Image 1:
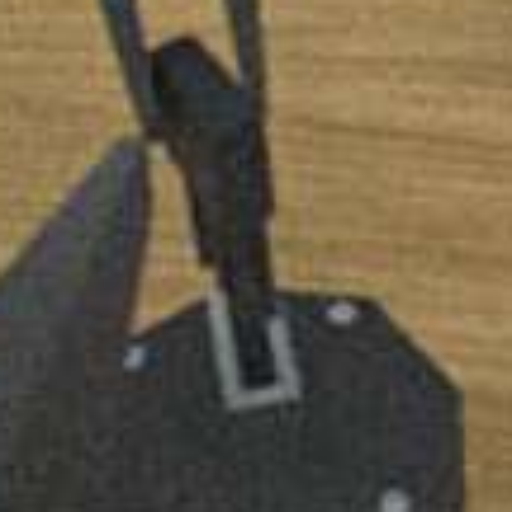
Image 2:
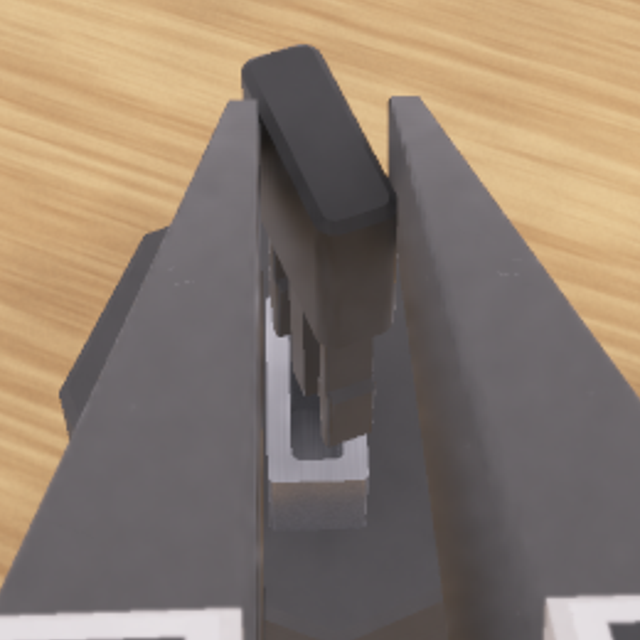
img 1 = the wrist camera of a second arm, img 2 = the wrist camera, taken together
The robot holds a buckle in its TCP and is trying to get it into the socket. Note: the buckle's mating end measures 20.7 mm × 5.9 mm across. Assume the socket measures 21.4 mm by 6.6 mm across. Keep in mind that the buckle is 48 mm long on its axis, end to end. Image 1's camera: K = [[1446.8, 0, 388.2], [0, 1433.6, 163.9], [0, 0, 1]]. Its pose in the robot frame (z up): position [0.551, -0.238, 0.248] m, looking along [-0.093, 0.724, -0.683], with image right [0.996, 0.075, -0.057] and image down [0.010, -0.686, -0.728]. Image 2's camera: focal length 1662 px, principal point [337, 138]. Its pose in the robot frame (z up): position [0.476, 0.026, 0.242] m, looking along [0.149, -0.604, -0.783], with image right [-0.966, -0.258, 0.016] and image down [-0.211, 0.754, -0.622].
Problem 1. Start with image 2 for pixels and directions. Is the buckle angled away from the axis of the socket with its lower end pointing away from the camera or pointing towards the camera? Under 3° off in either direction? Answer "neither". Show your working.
Lower end at [321, 377]
30 mm back along its center line: [319, 234]
If it were straight, that would be at [323, 237]
The difference has a component of 2.7 px away from the camera
At about 7.53 px/mm, that's 2.7 / 7.53 = 0.4 mm
Its top leans asin(0.4 / 30) = 1° that way, so its lower end points towards the camera
Final answer: neither

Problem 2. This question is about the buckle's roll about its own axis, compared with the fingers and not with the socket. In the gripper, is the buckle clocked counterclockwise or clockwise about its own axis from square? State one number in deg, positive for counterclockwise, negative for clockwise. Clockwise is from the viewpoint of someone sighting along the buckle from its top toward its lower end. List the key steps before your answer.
Across its lower end, its midline runs from [298, 385] to [343, 369]
Square in the fingers, that would run from [297, 378] to [345, 376]
So it's rolled about 20° counterclockwise
Final answer: +20

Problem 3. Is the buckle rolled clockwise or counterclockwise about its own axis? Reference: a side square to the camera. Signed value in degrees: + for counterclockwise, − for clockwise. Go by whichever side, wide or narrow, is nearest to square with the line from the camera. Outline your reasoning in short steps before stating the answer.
Across its lower end, its midline runs from [298, 385] to [343, 369]
Square to the camera, that would run from [297, 377] to [345, 377]
So it's rolled about 21° counterclockwise
Final answer: +21

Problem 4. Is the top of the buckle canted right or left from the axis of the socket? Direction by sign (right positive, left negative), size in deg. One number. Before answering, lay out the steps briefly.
Lower end at [321, 377]
30 mm back along its center line: [319, 234]
If it were straight, that would be at [323, 237]
The difference has a component of 4.3 px left
At about 9.19 px/mm, that's 4.3 / 9.19 = 0.5 mm
Its top leans asin(0.5 / 30) = 1° that way, so its lower end points right
Final answer: -1

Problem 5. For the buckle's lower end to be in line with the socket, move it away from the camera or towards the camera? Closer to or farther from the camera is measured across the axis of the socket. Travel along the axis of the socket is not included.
Away

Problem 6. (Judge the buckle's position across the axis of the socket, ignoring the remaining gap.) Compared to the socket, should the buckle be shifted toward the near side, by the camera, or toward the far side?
Toward the far side, 4.3 mm.

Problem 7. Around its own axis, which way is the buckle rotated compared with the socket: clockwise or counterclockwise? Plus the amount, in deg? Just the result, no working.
Counterclockwise, 20°

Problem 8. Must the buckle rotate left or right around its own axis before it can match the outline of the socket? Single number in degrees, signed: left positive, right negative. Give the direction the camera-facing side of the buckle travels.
+20
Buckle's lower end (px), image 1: [238, 290]
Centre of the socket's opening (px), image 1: [251, 342]
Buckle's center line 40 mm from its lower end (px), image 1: [209, 118]
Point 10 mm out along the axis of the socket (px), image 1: [244, 305]
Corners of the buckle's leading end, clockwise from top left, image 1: [198, 264], [228, 250], [280, 316], [249, 332]
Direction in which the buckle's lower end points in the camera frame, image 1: [0.04, 0.72, 0.69]
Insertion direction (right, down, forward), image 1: [0.06, 0.73, 0.68]
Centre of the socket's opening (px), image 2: [315, 384]
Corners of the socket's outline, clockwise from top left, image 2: [288, 314], [337, 313], [344, 459], [291, 460]
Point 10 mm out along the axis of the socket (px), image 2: [315, 344]
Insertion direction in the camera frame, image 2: [-0.02, 0.62, 0.78]
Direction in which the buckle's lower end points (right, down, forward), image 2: [0.00, 0.63, 0.78]
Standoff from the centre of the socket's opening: 9.2 mm
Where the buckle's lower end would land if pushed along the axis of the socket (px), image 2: [320, 414]
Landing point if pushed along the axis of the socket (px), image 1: [245, 324]
